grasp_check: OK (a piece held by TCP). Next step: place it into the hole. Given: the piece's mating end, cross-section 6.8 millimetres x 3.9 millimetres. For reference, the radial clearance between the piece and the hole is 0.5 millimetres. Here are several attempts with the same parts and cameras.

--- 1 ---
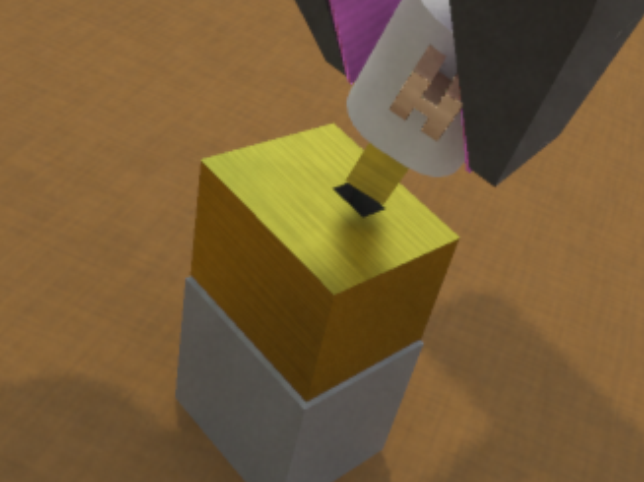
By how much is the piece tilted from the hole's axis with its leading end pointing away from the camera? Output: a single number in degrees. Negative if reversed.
9
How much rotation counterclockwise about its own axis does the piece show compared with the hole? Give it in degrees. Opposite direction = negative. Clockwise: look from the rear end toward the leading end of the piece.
30
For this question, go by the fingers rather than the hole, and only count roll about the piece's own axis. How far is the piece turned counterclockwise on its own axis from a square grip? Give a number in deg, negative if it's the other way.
31

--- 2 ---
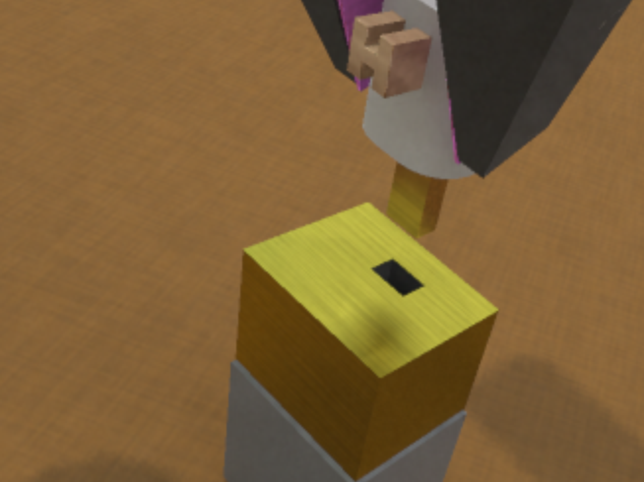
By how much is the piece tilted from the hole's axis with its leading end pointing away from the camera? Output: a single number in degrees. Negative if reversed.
0
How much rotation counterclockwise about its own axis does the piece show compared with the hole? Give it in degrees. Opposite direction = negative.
0
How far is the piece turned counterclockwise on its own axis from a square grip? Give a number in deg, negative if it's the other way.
0

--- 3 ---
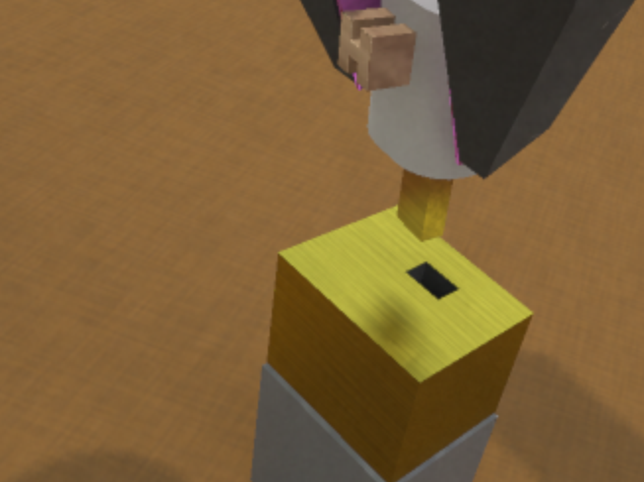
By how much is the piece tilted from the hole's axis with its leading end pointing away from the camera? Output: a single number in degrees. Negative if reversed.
-1
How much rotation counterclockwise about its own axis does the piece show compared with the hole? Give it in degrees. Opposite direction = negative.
-10
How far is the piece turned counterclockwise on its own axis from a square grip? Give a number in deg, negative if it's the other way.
-10

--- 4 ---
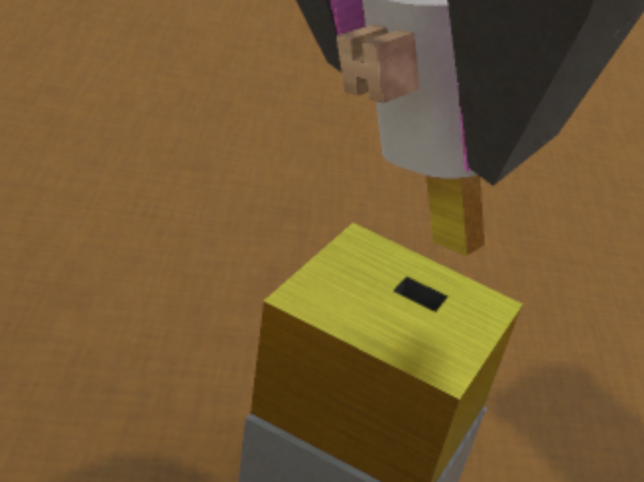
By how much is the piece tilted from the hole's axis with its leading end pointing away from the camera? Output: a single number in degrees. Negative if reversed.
-5
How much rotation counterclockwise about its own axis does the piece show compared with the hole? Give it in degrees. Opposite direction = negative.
-18
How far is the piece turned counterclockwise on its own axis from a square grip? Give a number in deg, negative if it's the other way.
2

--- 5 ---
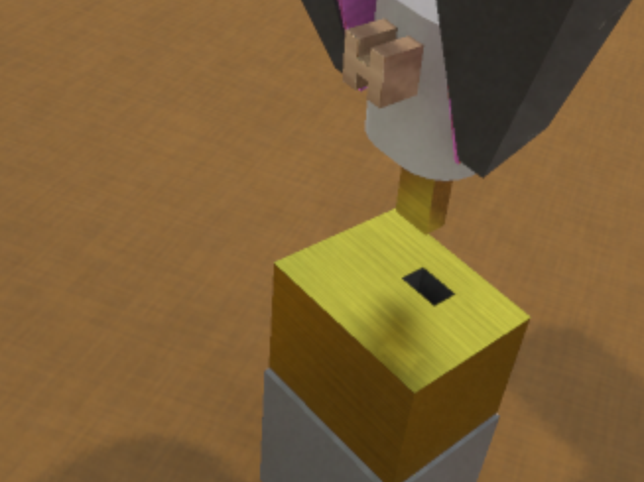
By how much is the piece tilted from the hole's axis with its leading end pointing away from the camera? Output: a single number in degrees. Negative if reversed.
2
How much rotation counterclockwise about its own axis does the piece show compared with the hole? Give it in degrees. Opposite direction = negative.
0
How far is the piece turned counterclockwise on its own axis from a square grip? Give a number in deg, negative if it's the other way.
0

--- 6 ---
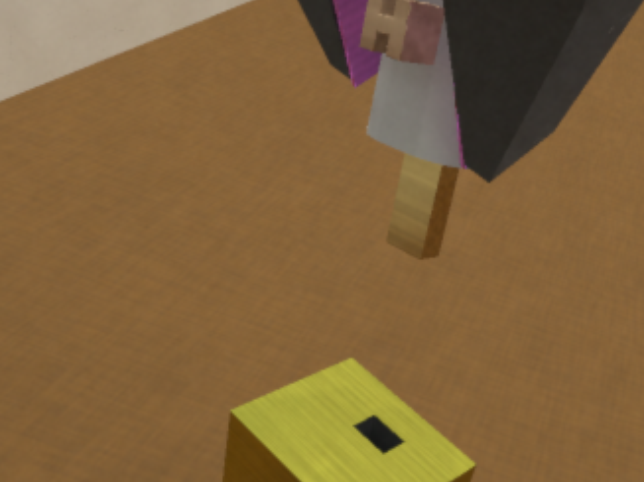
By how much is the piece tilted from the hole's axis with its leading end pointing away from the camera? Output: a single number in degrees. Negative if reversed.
-12
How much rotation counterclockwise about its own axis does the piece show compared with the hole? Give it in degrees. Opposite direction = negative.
1
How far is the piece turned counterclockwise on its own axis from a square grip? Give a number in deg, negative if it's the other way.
-2

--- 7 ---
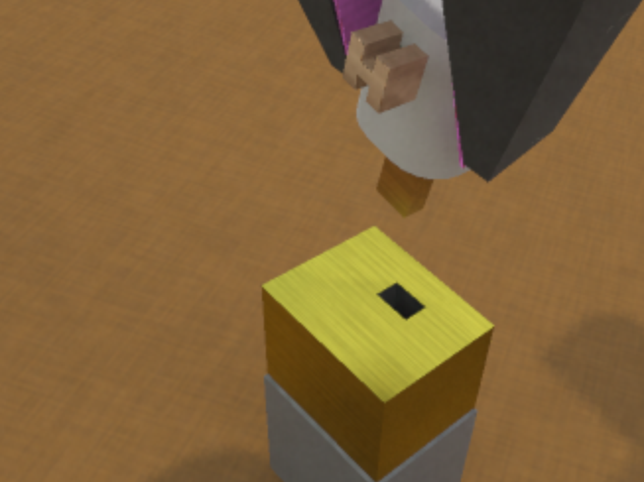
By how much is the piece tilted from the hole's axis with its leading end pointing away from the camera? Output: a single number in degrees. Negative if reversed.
6
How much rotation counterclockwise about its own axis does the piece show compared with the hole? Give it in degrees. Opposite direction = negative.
0
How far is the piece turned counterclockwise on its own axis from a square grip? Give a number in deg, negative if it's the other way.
0

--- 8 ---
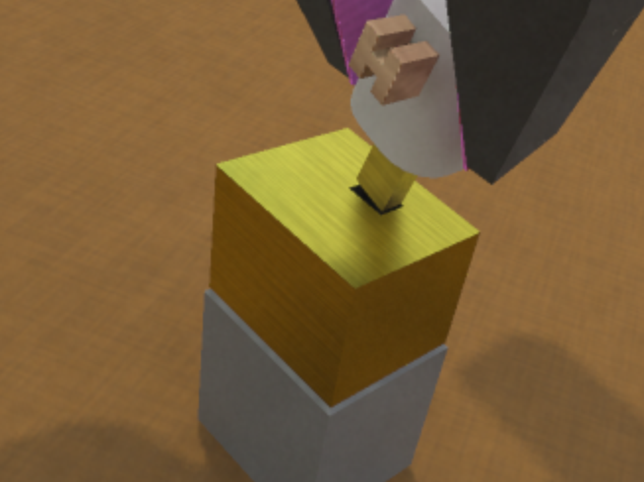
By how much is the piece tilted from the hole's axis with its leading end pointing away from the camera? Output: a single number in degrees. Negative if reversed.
11
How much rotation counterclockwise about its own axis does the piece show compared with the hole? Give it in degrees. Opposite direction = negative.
0
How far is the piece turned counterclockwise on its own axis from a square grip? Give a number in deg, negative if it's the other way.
0
